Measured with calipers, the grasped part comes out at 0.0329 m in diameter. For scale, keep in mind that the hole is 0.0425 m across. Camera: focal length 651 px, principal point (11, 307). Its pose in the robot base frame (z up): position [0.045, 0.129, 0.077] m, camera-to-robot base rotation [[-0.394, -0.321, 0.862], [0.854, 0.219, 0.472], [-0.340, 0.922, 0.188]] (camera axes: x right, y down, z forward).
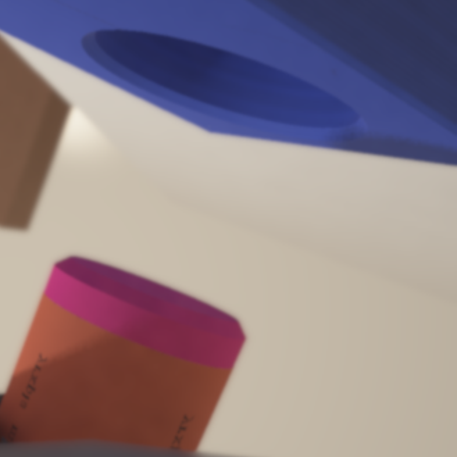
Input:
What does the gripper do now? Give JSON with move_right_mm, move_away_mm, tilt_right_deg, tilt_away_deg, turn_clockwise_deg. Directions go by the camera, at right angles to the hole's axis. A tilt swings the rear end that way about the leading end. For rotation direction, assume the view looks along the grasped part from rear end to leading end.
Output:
{"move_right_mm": -2.5, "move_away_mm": 3.1, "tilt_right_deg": 0, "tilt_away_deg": 0, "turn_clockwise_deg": 0}
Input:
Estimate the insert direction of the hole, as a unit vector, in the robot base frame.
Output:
[0.00, 0.00, -1.00]
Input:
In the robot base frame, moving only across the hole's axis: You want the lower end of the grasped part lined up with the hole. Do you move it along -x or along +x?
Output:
+x
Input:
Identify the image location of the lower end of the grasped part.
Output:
(152, 287)
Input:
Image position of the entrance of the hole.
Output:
(216, 90)
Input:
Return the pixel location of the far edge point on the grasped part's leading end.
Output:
(154, 280)
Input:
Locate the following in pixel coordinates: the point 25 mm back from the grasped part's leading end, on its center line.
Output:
(96, 423)
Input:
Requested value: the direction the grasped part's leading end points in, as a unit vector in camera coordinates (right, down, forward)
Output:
[0.34, -0.92, -0.19]
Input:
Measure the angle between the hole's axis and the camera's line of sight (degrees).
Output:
78.1°
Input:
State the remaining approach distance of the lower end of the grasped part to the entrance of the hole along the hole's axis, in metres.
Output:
0.032 m
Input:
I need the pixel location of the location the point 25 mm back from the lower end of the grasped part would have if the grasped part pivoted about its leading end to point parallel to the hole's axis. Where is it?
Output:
(96, 423)
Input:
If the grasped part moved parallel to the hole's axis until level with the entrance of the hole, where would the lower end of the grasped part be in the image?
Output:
(233, 91)
